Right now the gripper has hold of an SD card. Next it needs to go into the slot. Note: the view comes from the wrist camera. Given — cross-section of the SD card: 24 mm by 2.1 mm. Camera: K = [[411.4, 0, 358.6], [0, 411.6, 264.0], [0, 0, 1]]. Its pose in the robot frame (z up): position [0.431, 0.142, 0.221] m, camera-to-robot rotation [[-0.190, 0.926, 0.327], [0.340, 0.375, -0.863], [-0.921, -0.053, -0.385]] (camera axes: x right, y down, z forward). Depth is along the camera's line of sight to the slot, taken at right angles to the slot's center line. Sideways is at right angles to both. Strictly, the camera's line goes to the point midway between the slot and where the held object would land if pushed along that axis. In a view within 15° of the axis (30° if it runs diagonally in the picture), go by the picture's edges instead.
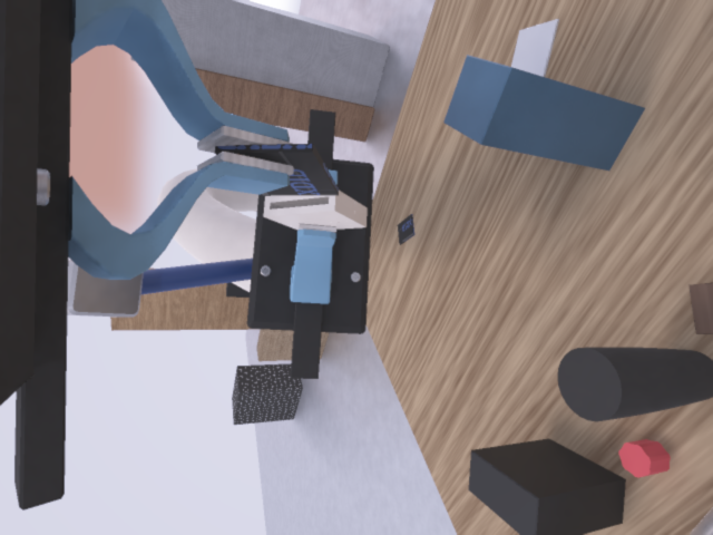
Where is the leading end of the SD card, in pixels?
(300, 192)
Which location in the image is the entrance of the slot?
(298, 203)
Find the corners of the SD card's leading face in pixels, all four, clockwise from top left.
(263, 189), (338, 189), (338, 195), (263, 195)
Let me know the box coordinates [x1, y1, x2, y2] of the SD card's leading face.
[263, 189, 338, 195]
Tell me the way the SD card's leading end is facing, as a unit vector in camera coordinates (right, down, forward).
[0.14, 0.15, 0.98]
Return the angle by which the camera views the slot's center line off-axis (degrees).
39
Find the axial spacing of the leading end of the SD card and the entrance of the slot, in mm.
11.2
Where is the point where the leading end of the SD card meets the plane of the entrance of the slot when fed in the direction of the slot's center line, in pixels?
(319, 202)
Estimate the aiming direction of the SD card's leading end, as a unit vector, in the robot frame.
[0.43, -0.74, -0.51]
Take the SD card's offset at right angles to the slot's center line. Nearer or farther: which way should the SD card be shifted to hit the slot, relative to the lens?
Farther
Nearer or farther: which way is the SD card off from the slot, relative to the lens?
Nearer
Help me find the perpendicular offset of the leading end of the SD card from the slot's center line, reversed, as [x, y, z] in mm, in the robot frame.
[2.4, -6.2, 5.7]
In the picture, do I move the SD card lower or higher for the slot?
Move it lower in the picture.
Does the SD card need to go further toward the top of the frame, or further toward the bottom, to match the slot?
Further toward the bottom
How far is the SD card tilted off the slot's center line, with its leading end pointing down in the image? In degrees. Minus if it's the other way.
+9
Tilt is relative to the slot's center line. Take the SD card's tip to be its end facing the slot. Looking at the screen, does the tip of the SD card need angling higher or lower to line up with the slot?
Higher
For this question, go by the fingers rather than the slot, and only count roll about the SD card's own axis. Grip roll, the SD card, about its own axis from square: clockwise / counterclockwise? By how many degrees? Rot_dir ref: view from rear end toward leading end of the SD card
2° clockwise
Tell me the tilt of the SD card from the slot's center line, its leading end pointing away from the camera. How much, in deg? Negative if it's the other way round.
+16
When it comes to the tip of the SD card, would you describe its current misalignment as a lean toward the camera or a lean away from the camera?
Away
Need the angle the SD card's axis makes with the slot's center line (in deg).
19
